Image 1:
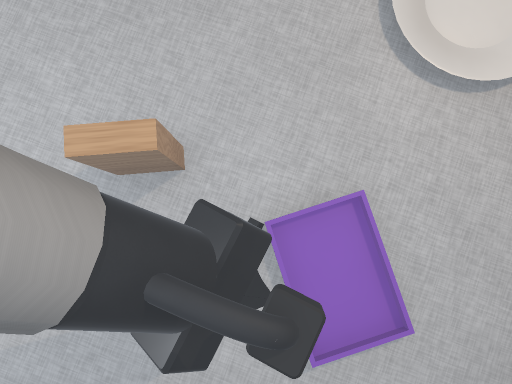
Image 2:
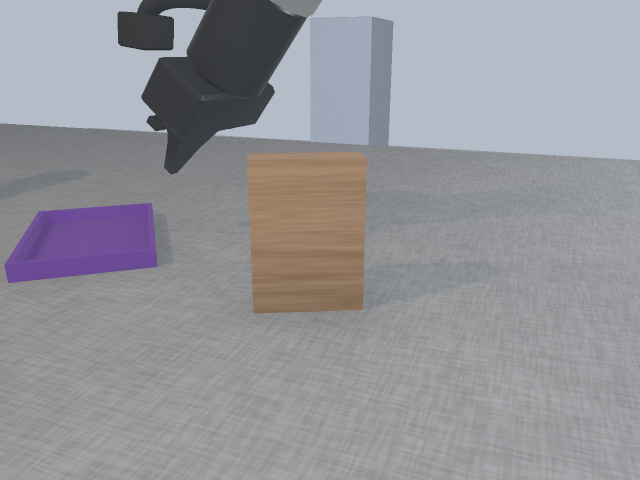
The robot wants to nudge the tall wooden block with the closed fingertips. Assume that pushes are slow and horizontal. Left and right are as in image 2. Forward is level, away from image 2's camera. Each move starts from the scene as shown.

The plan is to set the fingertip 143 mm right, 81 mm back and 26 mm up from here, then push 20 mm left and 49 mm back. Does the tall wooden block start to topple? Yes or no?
Yes

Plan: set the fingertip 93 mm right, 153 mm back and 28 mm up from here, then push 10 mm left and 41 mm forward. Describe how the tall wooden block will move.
It starts to tip over.

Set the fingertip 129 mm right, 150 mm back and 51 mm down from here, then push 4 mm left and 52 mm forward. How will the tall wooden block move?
It slides, and turns counterclockwise by about 50° (seen from above).

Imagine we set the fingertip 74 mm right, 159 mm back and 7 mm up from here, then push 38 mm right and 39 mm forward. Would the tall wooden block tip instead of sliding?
Yes

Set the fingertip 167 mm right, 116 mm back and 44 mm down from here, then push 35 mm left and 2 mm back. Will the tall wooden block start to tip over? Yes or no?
No

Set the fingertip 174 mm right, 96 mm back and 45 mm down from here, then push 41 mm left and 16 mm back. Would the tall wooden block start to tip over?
No.

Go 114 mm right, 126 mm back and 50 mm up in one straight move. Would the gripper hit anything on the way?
No

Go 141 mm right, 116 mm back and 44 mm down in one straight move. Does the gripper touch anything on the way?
Yes

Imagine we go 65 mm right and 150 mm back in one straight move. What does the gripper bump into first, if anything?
The tall wooden block
